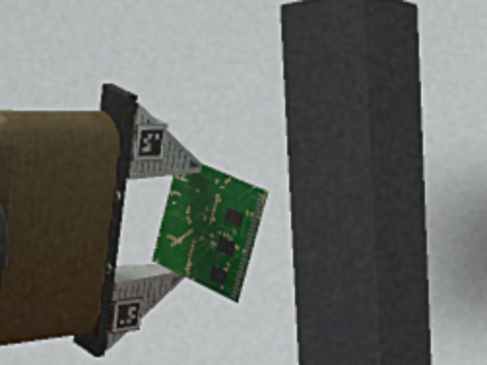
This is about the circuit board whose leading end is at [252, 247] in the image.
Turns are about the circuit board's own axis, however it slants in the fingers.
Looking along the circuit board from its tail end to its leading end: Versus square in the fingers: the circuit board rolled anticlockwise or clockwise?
anticlockwise
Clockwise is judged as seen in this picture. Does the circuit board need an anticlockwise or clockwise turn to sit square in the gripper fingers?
anticlockwise
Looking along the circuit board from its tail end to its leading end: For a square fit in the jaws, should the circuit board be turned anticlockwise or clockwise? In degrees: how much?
10.5 deg clockwise
